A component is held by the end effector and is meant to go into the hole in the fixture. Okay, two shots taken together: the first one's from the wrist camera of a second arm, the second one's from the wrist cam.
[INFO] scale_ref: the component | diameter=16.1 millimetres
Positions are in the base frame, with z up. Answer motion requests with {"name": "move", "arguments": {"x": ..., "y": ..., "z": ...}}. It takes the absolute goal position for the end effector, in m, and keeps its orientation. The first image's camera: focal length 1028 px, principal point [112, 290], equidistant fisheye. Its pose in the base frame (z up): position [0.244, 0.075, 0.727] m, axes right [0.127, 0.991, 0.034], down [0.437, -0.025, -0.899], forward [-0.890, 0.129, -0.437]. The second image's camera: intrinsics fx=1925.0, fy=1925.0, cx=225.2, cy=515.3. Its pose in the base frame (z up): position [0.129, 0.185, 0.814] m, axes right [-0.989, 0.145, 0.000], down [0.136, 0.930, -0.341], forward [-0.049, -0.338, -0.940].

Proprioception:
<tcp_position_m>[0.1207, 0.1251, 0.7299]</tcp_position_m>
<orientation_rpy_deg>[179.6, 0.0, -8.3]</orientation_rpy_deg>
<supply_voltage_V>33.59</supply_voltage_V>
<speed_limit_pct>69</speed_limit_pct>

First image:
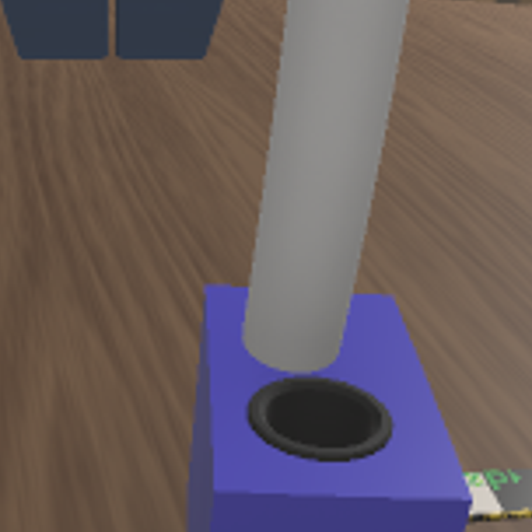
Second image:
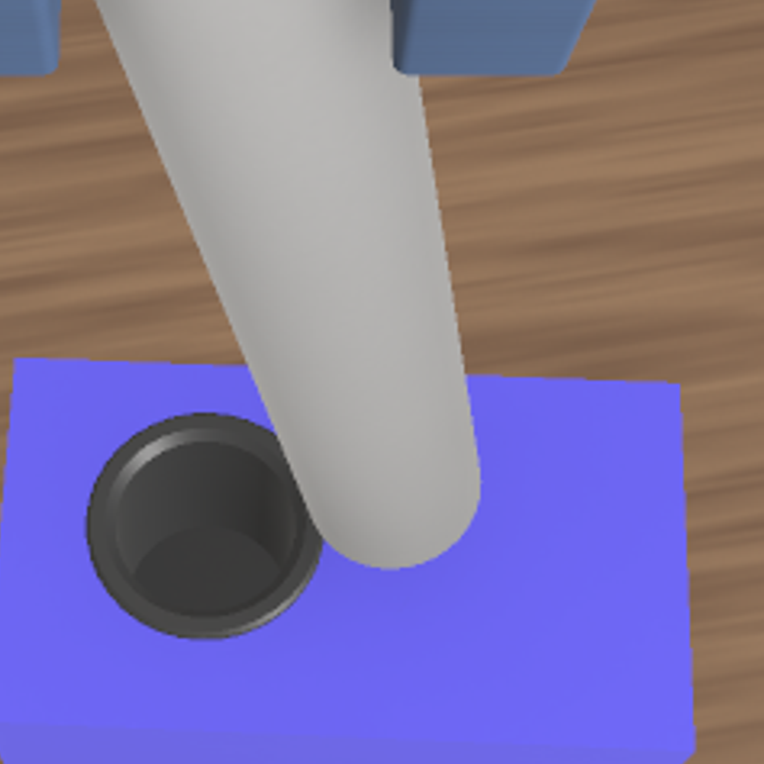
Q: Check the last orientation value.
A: [179.6, 0.0, -8.3]
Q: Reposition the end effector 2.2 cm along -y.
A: {"name": "move", "arguments": {"x": 0.1207, "y": 0.1031, "z": 0.7299}}
